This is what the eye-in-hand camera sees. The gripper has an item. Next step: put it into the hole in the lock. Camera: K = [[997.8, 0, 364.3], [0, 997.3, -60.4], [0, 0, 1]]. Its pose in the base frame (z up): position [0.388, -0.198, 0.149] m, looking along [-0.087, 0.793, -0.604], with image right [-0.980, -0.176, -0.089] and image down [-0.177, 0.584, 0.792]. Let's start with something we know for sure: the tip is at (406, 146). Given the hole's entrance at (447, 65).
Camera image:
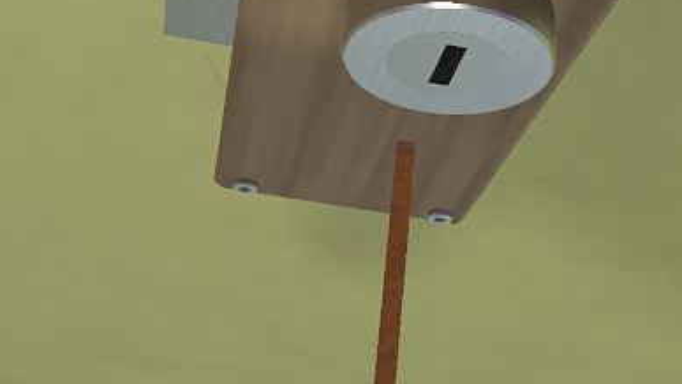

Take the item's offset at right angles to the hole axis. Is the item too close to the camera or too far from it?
Too close
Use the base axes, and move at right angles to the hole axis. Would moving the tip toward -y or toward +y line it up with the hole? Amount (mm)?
0 mm
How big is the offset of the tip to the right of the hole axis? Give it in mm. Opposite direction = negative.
-4
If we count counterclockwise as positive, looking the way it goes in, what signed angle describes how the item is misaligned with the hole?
11°
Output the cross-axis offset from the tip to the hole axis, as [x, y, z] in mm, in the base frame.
[-4.2, -0.1, 0.0]
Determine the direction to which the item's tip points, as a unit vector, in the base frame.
[-0.01, -0.04, -1.00]
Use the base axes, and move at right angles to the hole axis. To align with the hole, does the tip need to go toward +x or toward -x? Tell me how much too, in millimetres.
-x, 4 mm
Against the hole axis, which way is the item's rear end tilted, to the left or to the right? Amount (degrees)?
Left, 1°
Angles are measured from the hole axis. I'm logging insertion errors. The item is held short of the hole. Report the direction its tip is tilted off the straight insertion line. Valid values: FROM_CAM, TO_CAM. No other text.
TO_CAM
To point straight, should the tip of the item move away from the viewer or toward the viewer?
away
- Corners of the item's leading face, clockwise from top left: (397, 140), (415, 142), (414, 151), (397, 150)
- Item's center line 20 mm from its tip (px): (389, 331)
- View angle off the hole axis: 60°
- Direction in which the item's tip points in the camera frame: [0.11, -0.81, 0.57]
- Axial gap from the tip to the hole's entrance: 11 mm
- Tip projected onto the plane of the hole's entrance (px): (412, 60)
